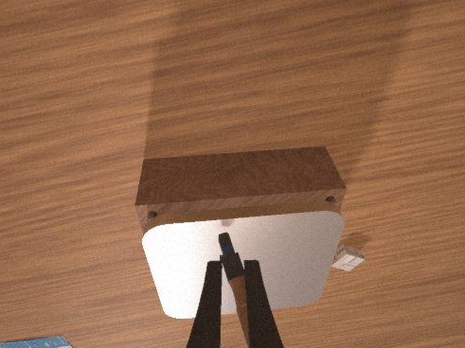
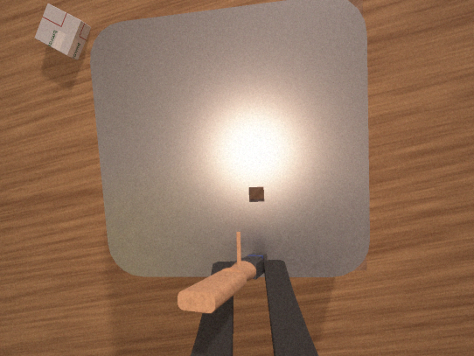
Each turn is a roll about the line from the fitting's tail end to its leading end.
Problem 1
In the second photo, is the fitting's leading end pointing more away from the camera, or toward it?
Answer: Away
